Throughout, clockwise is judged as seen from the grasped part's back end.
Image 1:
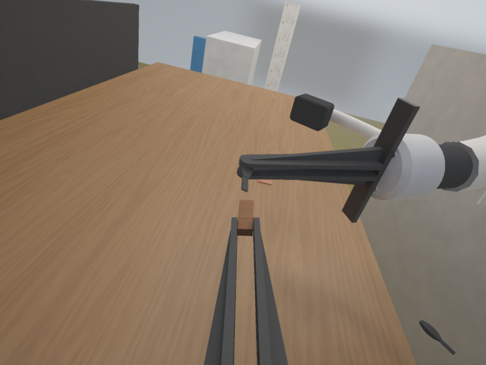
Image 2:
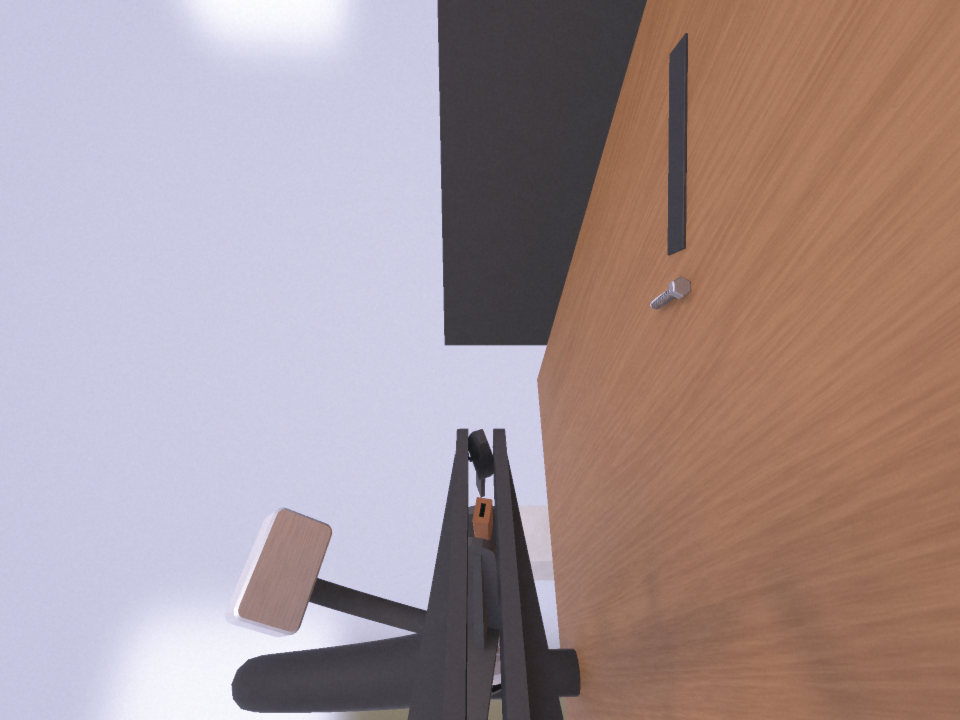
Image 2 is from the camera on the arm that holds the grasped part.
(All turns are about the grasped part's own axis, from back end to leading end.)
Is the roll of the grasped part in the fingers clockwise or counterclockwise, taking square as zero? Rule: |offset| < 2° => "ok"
counterclockwise
